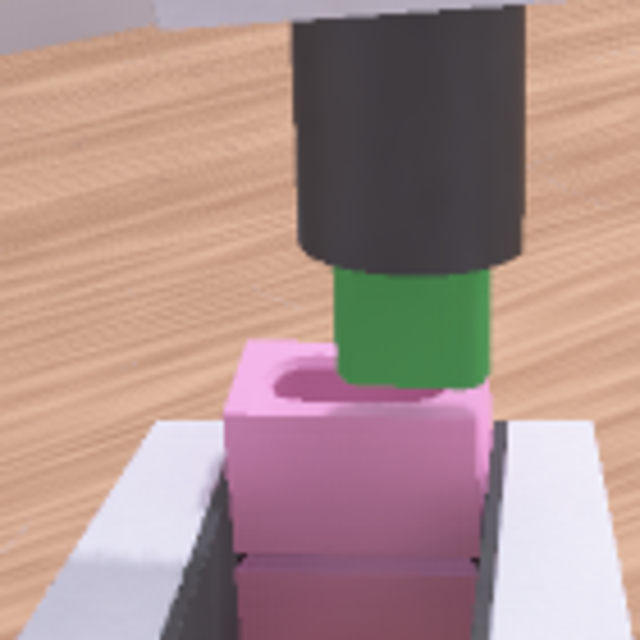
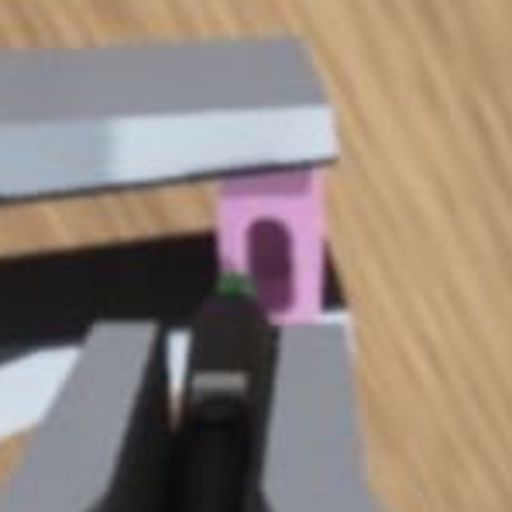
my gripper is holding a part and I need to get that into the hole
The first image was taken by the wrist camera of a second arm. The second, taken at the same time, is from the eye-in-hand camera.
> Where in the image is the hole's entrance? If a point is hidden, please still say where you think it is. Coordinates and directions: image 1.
(358,378)
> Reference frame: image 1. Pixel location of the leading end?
(413,375)
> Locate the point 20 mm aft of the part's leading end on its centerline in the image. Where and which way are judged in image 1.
(407,26)
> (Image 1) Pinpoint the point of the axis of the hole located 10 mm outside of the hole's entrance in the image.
(350,215)
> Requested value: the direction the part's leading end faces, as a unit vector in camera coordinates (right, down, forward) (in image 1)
[0.00, 0.91, 0.42]
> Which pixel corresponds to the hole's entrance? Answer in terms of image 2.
(267,267)
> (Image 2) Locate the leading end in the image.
(236,311)
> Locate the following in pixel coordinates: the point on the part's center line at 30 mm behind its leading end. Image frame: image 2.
(218,486)
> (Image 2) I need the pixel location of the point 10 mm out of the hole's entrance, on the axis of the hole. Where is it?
(261,315)
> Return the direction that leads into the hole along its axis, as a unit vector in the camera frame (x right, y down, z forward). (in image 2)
[0.01, -0.41, 0.91]
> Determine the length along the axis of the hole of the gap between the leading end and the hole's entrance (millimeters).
1.9 mm
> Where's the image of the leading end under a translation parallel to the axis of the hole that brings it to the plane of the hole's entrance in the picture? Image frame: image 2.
(238,302)
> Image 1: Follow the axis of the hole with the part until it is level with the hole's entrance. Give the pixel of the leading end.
(414,405)
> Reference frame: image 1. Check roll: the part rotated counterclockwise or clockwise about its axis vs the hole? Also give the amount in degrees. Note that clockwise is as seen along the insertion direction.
Clockwise, 1.4°
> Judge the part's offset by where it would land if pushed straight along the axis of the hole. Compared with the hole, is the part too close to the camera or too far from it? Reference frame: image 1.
Too close
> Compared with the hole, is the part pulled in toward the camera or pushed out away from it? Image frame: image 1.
Pulled in
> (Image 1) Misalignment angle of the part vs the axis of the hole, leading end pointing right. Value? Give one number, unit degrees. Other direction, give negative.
-1.2
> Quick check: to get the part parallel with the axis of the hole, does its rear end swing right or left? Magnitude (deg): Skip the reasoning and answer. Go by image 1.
Left, 1.2°
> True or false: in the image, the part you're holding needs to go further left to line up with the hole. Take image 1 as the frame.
True
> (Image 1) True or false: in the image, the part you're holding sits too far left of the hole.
False
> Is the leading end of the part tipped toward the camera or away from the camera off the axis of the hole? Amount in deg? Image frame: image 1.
Toward, 1.0°
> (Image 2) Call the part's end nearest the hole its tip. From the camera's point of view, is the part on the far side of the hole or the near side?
The far side
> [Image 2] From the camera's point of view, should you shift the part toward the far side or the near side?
The near side
